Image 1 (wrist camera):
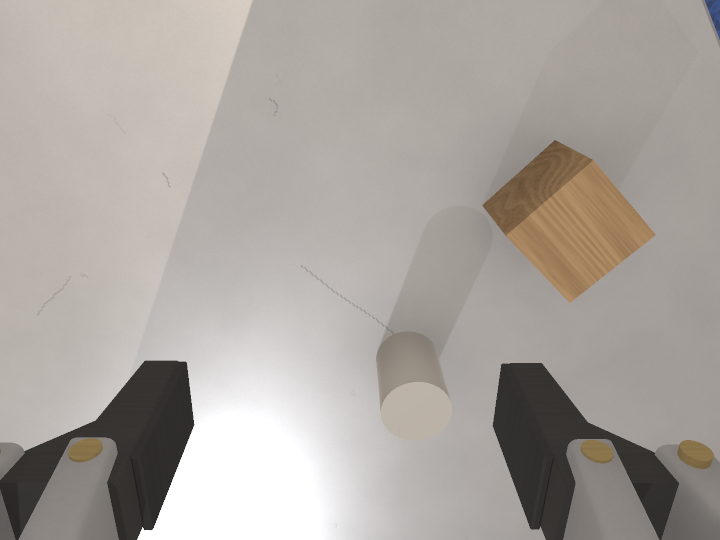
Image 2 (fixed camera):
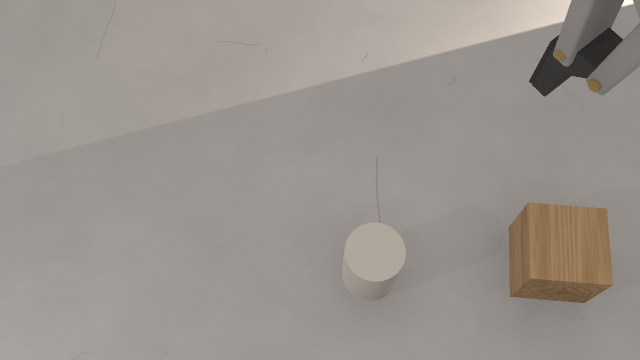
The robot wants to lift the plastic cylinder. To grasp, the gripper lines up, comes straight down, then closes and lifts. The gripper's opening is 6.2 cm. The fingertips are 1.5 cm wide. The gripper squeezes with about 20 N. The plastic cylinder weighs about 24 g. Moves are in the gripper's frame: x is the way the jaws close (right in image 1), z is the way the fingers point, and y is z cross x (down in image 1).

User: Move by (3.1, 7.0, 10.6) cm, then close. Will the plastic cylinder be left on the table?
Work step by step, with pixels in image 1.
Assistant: Open fingertips: (344, 381) and (487, 382)
Their height above the table: 2.4 cm
Way in: clear.
The fingers overlap it by 1.6 cm from their tips.
Width at the pads: 2.8 cm
Once gripped, the pads press on it head-on.
Weight: about 24 g
Center of mass: (411, 383), 0.3 cm horizontally from the middle of where it's gripped
The pads can hold that.
Answer: No.

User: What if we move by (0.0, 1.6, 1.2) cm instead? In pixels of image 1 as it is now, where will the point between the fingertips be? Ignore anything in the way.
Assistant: (344, 419)

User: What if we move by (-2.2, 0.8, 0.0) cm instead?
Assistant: (240, 427)

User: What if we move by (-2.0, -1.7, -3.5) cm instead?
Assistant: (195, 446)

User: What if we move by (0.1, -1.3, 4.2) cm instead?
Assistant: (351, 257)
